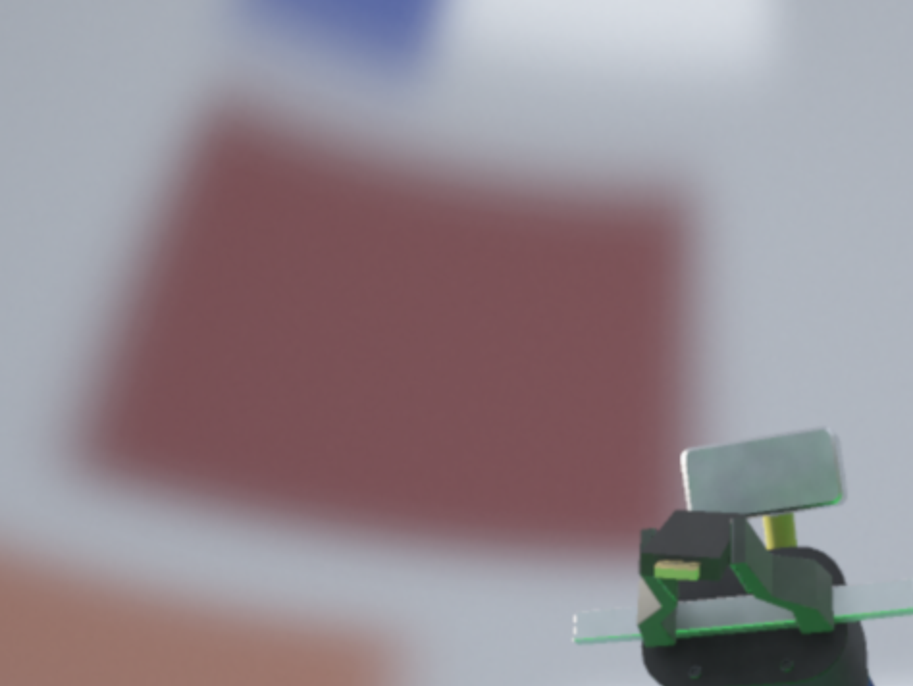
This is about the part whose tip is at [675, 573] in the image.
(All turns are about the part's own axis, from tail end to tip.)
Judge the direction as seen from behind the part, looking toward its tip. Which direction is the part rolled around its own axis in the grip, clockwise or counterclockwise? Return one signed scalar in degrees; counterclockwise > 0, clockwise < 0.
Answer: 11
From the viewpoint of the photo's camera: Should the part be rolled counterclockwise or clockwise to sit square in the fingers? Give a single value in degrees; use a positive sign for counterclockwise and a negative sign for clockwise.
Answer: 11
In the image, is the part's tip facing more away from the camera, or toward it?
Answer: toward
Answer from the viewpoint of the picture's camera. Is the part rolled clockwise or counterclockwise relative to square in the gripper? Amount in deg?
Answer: clockwise, 11 degrees
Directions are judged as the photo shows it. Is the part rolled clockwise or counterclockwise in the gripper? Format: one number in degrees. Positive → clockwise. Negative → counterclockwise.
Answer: 11
